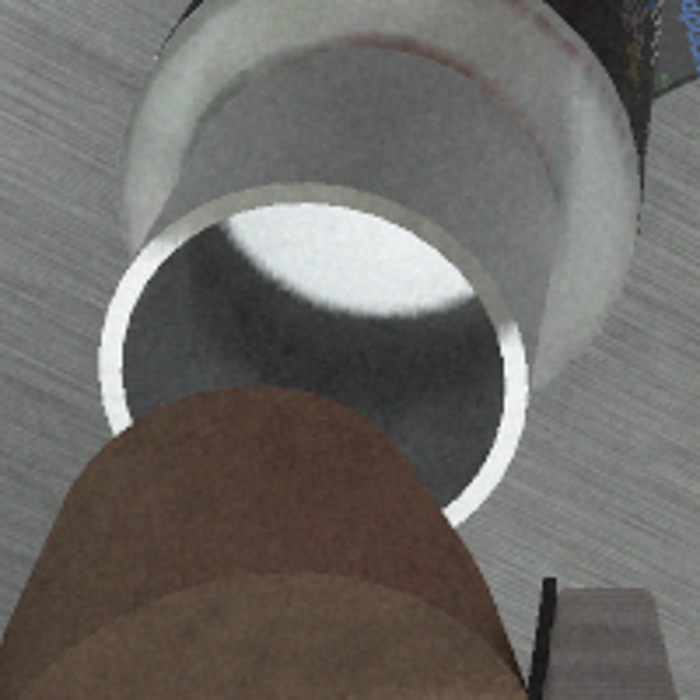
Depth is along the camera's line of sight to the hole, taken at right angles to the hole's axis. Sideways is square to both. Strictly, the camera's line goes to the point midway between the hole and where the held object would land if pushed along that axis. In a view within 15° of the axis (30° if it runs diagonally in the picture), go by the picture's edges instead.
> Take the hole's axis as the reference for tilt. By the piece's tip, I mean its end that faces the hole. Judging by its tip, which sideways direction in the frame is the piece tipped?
Left
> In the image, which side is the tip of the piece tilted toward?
Left
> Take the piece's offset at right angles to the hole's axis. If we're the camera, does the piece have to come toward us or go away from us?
away from us
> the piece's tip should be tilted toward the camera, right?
yes
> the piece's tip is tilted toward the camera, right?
no
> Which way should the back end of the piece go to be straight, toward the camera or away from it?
Away from the camera, by 6°.
